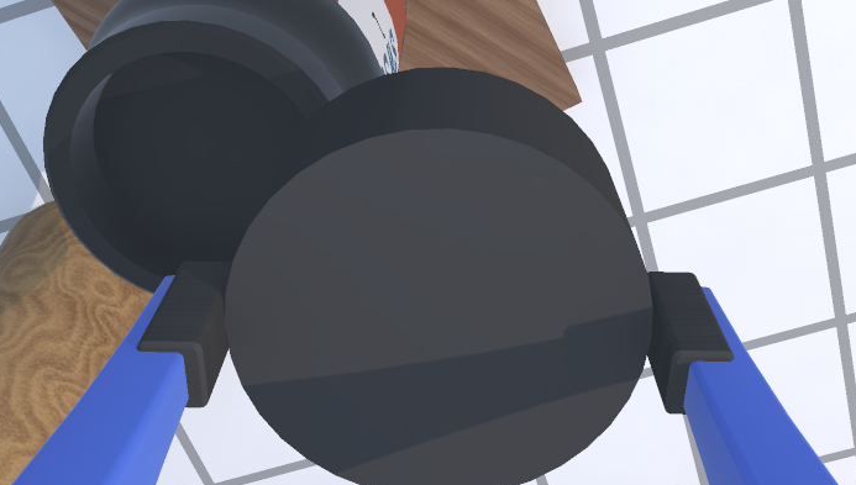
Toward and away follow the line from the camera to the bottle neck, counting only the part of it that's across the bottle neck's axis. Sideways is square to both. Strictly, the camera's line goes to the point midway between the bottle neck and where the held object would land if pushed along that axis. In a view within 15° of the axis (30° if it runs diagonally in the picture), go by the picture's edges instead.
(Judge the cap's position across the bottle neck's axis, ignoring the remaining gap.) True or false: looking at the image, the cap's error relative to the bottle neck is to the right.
True
